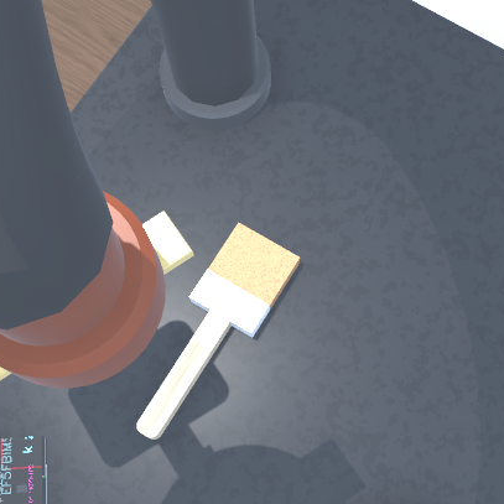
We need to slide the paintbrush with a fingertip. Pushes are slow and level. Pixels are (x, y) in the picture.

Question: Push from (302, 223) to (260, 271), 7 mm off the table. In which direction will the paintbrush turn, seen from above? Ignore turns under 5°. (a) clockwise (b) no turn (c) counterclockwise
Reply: b
